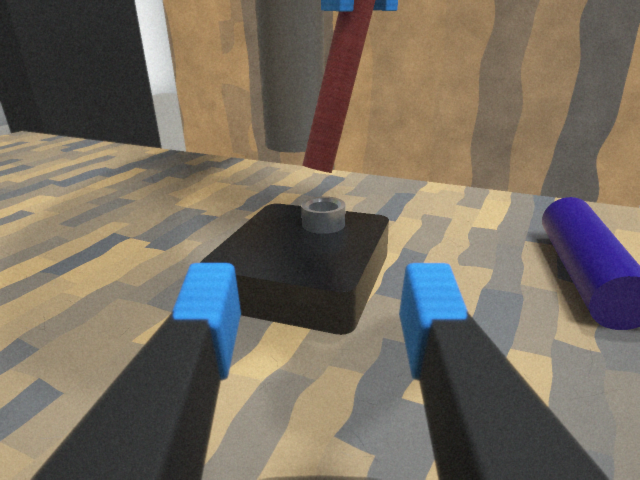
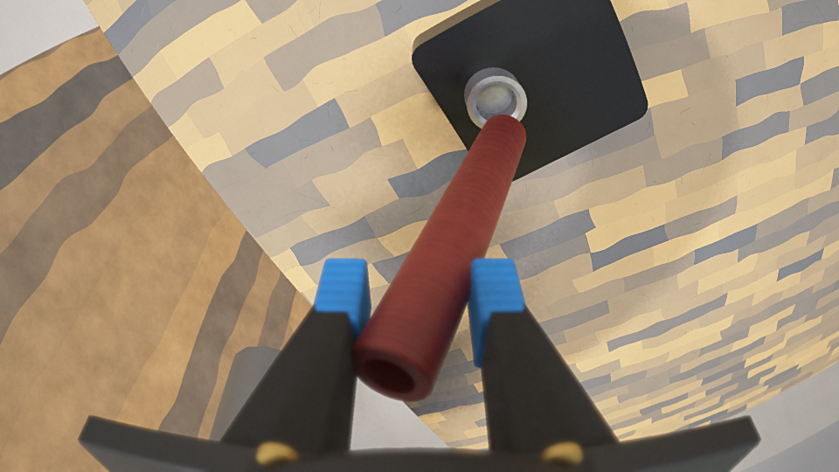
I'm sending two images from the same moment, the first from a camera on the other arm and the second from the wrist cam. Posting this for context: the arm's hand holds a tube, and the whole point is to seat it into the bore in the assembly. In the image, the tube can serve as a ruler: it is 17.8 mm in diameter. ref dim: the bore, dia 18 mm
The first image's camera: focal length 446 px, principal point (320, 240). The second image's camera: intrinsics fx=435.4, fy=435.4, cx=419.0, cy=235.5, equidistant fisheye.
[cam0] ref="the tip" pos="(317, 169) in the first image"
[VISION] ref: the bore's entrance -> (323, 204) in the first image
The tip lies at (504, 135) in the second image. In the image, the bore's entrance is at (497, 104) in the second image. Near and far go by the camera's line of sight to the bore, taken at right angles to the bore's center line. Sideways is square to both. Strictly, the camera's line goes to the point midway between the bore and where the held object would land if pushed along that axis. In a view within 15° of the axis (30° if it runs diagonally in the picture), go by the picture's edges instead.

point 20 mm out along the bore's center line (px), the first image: (322, 172)
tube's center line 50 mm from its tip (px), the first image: (338, 81)
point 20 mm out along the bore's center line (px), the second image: (505, 122)
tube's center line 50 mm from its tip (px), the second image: (473, 201)
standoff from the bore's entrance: 20.6 mm
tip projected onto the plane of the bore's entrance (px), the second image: (496, 115)
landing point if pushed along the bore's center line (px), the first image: (317, 201)
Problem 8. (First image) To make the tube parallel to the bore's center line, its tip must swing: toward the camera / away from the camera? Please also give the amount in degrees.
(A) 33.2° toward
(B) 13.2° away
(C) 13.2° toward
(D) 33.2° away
B
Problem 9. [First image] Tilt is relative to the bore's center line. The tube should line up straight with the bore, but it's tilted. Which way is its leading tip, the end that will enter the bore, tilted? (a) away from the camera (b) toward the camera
b
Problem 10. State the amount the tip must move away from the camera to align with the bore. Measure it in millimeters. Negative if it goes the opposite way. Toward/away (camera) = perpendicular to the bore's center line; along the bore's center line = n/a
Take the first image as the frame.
-4.1
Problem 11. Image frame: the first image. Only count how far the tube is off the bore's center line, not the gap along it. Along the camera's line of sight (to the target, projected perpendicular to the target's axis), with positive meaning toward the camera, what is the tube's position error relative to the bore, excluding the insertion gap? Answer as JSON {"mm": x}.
{"mm": -4.1}
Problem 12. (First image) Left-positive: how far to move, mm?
-3.2 mm
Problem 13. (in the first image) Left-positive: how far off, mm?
3.2 mm
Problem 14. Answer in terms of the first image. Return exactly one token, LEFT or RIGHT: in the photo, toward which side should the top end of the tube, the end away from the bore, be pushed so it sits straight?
LEFT
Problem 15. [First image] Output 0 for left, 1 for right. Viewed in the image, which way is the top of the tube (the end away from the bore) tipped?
1
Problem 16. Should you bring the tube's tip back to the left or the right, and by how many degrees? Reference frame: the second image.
The left, 18.1°
